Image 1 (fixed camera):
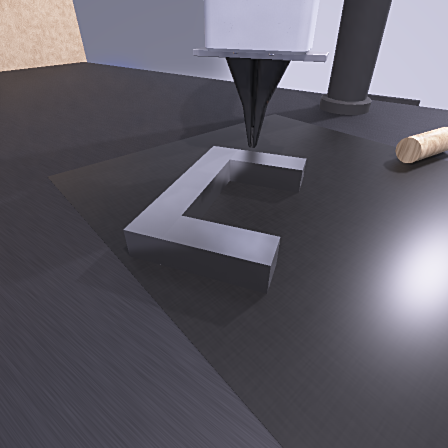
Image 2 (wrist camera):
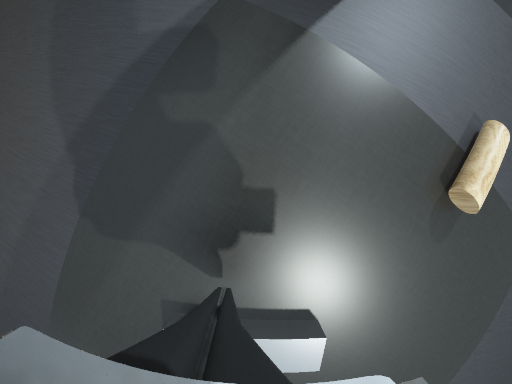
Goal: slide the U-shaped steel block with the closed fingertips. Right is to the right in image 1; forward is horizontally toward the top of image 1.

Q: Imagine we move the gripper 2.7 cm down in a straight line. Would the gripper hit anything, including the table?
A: Yes.
